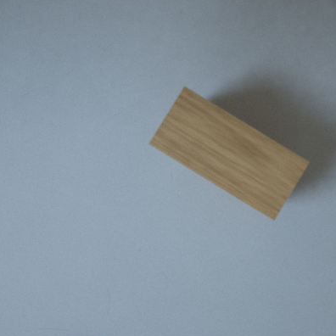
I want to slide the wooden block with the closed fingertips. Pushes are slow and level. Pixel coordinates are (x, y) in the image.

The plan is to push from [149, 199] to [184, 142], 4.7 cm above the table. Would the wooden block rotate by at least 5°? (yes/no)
yes
